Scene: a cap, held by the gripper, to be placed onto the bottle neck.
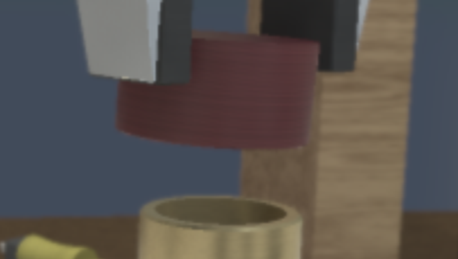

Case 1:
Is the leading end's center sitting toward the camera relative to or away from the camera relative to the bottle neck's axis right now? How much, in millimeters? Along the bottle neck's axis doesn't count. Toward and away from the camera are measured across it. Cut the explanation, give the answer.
Away, 2.8 mm

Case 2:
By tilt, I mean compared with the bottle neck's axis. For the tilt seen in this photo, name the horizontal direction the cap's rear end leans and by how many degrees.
Right, 3°

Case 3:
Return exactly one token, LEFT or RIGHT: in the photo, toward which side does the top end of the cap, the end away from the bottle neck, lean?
RIGHT

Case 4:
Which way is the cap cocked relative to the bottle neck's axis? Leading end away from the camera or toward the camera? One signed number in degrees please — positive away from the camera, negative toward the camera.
-1
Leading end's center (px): (211, 134)
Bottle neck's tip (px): (220, 210)
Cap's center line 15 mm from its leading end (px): (217, 58)
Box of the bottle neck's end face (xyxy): [143, 195, 298, 227]
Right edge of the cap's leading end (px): (308, 142)
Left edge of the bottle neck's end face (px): (143, 207)
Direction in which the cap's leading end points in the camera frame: [-0.07, 0.98, 0.20]
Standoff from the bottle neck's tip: 14.6 mm
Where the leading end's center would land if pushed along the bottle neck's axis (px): (208, 207)
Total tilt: 3 degrees
